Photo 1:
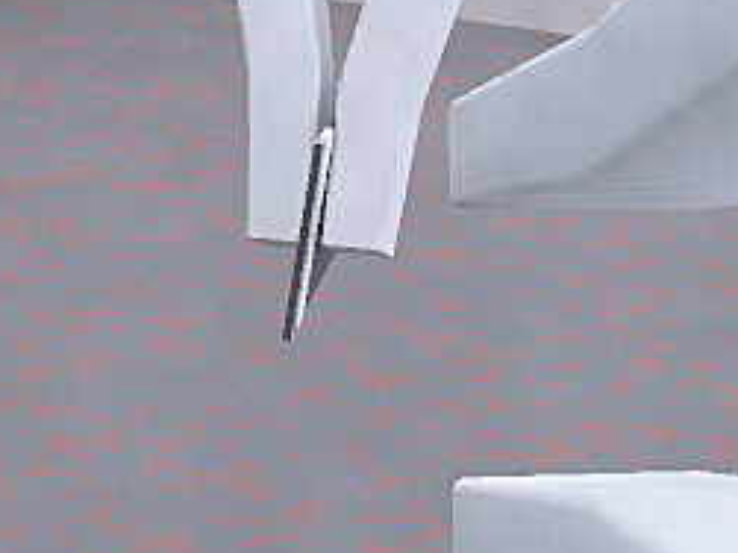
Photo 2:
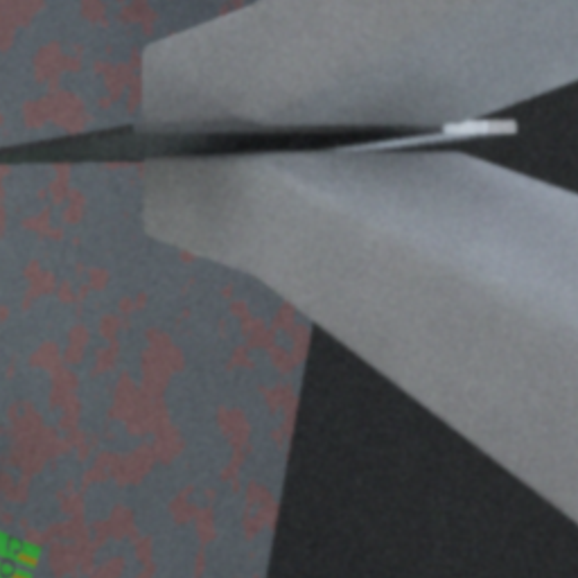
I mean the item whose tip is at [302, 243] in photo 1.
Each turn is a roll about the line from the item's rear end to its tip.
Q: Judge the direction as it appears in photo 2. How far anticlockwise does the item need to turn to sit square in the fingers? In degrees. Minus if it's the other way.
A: -6
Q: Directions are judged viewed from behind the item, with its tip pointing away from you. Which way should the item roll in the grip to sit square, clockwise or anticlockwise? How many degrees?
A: 6° clockwise
